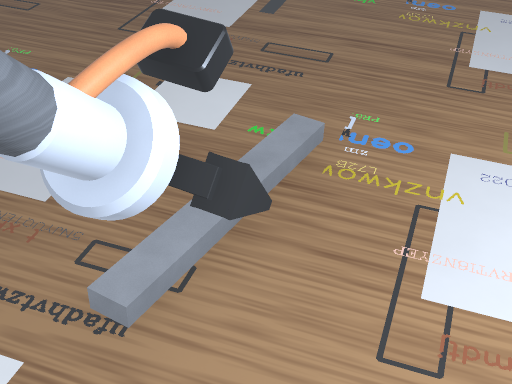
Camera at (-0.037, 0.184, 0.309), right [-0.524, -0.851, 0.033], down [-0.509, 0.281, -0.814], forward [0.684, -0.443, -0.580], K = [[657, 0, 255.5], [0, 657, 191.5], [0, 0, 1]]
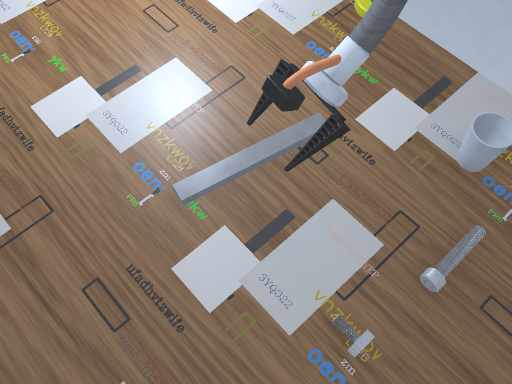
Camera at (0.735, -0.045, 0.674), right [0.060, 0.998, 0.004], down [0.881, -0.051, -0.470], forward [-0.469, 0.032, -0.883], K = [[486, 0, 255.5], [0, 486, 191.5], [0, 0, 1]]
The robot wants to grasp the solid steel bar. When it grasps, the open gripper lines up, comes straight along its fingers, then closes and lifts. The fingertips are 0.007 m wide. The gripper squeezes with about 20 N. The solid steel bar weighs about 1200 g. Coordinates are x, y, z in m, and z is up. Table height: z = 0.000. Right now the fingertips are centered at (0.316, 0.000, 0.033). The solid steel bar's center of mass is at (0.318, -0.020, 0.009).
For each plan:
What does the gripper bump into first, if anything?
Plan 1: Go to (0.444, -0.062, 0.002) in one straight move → The solid steel bar
